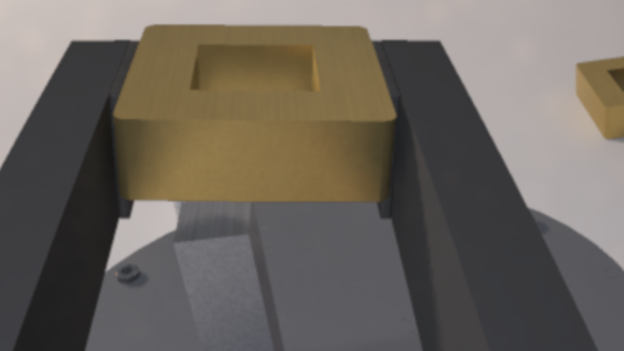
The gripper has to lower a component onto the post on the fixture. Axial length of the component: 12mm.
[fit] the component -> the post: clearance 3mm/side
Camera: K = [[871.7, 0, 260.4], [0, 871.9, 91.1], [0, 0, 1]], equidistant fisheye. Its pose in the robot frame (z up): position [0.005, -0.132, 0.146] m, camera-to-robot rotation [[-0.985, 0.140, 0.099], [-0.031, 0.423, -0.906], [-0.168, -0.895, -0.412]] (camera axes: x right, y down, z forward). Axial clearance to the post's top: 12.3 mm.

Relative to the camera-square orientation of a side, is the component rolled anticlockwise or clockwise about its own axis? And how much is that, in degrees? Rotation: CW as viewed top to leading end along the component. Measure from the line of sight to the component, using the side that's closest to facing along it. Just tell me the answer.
0 deg

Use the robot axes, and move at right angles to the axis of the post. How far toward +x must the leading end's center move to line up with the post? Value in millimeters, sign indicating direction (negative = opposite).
+9

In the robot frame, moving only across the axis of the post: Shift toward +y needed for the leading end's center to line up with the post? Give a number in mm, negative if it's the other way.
+1

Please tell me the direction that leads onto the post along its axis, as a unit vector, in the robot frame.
[0.00, 0.00, -1.00]

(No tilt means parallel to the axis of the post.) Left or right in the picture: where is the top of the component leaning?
Right

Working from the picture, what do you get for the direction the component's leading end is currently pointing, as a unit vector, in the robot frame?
[0.17, 0.03, -0.98]

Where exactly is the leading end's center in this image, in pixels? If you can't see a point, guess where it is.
(255, 141)

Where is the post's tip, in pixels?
(213, 217)

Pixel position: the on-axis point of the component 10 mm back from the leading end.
(255, 80)

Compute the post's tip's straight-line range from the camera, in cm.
13.9 cm

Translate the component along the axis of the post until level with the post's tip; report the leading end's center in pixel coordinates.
(268, 208)

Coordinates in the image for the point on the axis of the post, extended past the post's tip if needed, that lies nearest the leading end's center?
(197, 150)
